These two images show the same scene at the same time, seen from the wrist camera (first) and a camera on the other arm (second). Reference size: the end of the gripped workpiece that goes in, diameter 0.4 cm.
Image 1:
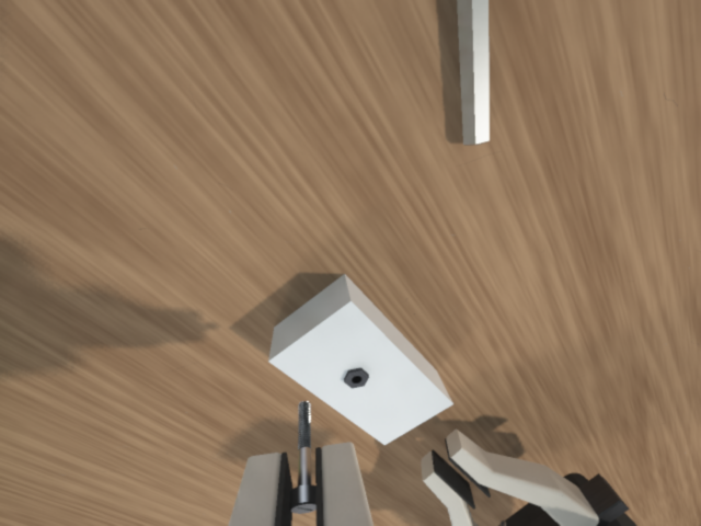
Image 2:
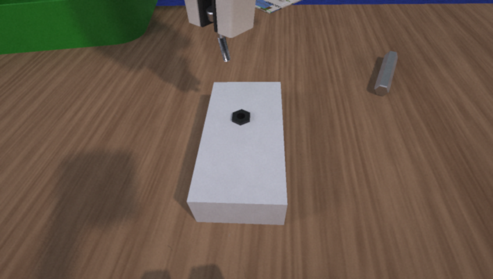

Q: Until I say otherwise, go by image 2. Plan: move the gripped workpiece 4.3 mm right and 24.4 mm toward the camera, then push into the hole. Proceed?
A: No. Tilt the gripped workpiece's tail end 6 deg right and 6 deg away from the camera, pivoting on its tip. Then make that move, and slide it straight in.
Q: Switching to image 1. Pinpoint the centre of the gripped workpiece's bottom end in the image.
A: (304, 403)
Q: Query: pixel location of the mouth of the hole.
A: (356, 379)
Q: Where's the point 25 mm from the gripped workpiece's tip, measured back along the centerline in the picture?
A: (304, 494)
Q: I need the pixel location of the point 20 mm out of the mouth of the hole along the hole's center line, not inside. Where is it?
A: (364, 423)
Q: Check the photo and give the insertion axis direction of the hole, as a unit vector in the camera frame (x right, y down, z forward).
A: [-0.13, -0.44, 0.89]
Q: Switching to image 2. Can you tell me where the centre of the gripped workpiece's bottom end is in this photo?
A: (227, 59)
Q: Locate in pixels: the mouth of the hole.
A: (241, 115)
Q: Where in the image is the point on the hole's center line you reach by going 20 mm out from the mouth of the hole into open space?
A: (238, 85)
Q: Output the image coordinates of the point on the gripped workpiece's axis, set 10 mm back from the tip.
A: (223, 43)
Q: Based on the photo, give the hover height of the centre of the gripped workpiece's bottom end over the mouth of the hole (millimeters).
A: 19.5 mm
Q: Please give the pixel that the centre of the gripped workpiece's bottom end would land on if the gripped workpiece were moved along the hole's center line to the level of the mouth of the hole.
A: (230, 88)
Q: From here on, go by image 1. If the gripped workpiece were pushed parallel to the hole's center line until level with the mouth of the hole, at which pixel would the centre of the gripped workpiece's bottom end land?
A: (305, 360)
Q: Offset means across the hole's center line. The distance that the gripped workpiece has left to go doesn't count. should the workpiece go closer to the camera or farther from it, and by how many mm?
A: farther from the camera, 14.3 mm
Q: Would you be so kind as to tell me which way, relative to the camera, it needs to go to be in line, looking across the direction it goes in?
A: Away from the camera
